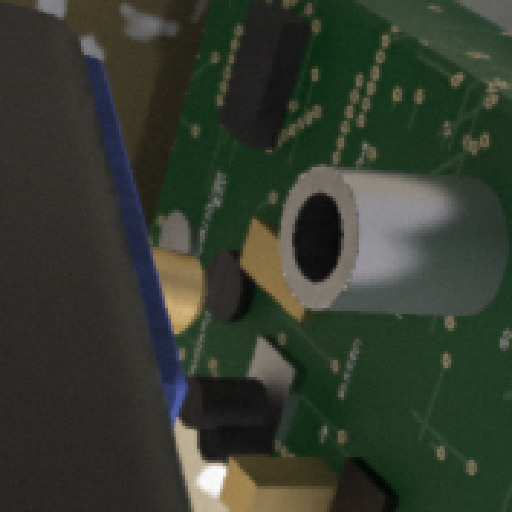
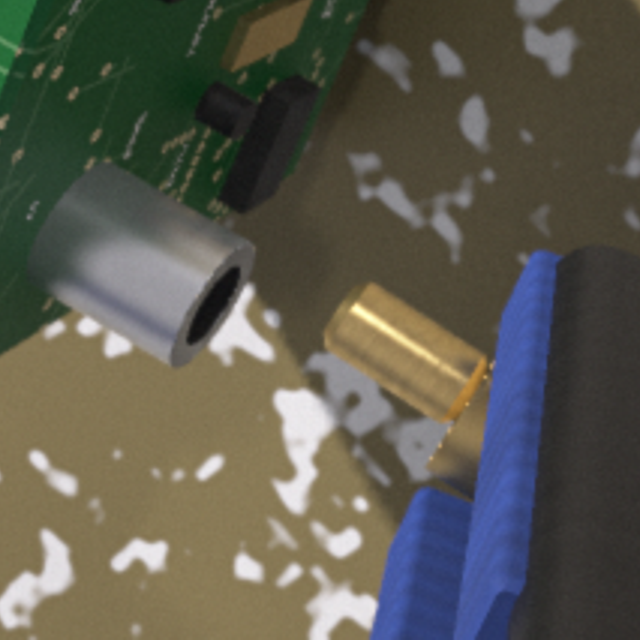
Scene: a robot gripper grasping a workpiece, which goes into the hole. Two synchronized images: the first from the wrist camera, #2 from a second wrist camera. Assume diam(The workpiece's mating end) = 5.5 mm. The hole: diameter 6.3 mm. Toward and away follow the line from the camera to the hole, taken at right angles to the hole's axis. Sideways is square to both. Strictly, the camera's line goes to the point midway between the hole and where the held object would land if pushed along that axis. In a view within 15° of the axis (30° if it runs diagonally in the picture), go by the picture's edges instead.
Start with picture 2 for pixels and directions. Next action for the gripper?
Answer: Swing the workpiece's rear end 3.1° toward the top of the picture and 9.8° toward the viewer, pivoting on its tip. Move the workpiece 0.4 cm toward the bottom of the picture and 0.3 cm away from the viewer. Then push it straight in.
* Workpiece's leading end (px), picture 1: [192, 296]
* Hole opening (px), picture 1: [318, 237]
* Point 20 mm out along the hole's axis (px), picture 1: [54, 220]
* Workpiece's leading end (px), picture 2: [339, 308]
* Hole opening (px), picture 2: [213, 305]
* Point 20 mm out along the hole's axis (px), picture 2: [455, 445]
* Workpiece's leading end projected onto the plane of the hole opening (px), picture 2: [236, 249]
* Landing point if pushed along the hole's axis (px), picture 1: [301, 302]
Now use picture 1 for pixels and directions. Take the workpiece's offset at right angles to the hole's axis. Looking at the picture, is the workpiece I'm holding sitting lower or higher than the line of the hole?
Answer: lower
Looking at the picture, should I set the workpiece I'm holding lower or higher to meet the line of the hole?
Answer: higher
